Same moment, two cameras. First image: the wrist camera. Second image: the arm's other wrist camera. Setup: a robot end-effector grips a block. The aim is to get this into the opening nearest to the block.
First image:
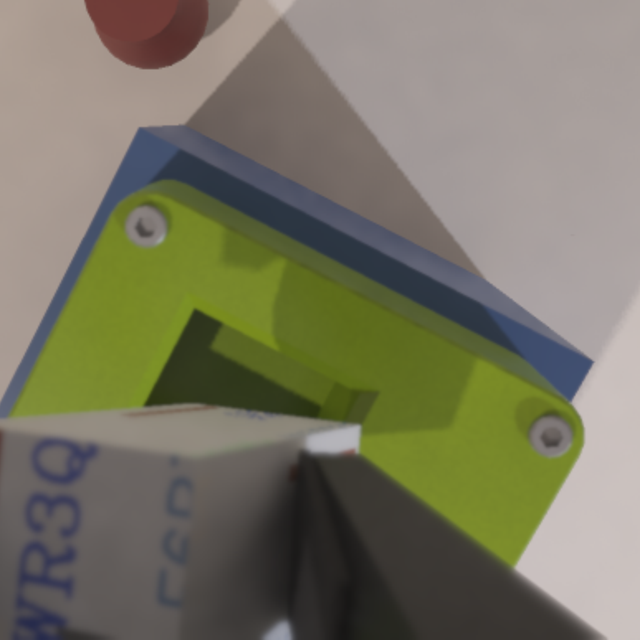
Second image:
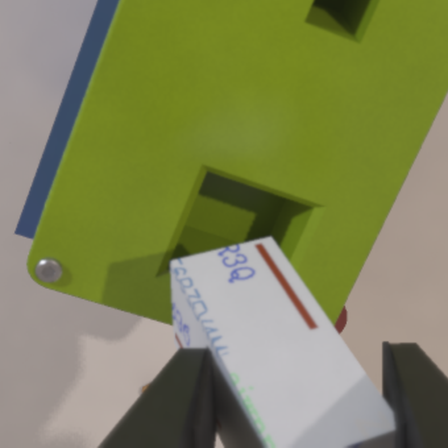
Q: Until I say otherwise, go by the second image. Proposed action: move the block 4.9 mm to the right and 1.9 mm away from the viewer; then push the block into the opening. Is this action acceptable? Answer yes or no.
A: No. Tilt the block's tail end 17.7° to the left and 11.0° toward the viewer, pivoting on its tip. Roll it 23.7° clockwise, as seen from its tail end. Then make that move, and slide it straight in.
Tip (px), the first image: [266, 501]
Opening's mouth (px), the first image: [233, 434]
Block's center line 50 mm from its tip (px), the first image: [88, 562]
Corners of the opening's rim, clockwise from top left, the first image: [193, 309], [361, 397], [273, 556], [109, 470]
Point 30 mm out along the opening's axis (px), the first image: [225, 499]
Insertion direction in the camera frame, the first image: [0.09, -0.10, 0.99]
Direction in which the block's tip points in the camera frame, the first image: [0.38, 0.09, 0.92]
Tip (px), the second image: [222, 290]
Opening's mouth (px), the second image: [240, 242]
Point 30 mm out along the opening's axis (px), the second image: [247, 309]
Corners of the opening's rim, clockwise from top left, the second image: [207, 174], [315, 211], [271, 306], [165, 273]
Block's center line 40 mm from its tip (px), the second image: [300, 426]
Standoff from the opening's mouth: 24.4 mm
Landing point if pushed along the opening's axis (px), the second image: [218, 237]
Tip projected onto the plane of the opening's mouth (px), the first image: [267, 448]
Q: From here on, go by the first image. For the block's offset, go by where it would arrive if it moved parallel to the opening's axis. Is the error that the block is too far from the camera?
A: Yes
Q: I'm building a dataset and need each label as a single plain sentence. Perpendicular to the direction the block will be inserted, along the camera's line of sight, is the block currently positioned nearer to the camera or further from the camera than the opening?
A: It is positioned further from the camera.
